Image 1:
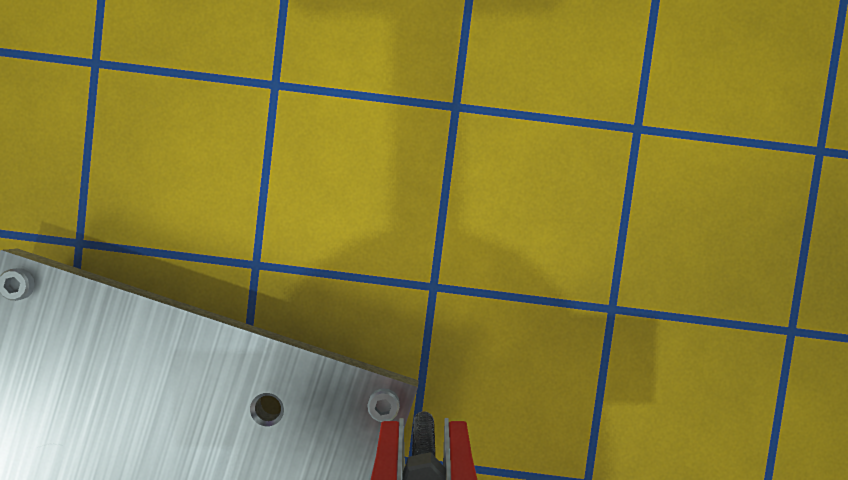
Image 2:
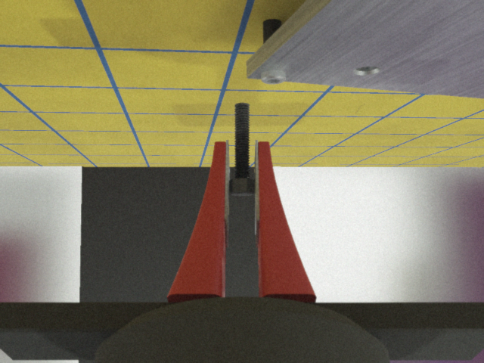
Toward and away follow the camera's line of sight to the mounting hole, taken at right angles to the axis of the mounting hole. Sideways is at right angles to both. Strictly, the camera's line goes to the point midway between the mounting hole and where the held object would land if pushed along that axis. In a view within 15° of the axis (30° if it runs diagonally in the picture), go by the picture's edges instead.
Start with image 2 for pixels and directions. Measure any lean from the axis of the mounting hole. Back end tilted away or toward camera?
toward
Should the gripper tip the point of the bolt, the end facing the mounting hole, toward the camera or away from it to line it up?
Toward the camera
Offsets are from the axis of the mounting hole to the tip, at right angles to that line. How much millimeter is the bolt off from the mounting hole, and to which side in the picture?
32.1 mm to the left
